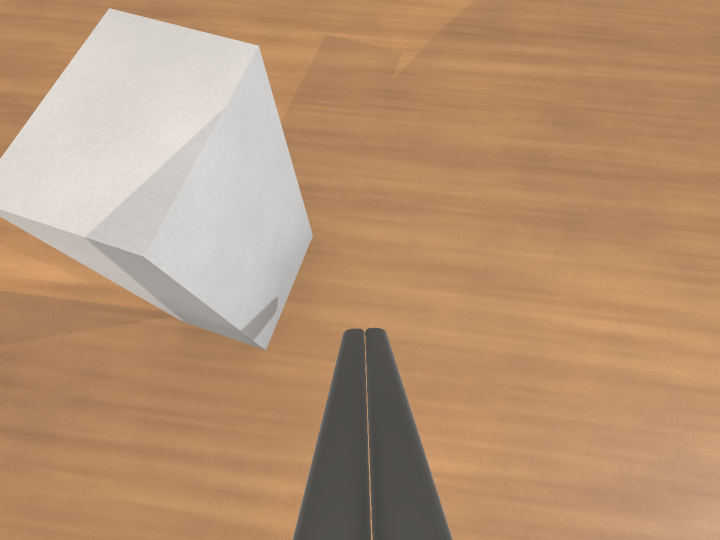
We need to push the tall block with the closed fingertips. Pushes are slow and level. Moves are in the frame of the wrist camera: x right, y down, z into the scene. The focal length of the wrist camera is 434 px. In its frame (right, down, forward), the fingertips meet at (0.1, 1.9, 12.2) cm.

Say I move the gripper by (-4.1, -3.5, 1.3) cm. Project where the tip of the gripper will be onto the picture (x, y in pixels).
(234, 219)

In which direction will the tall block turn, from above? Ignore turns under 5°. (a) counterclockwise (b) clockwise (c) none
a
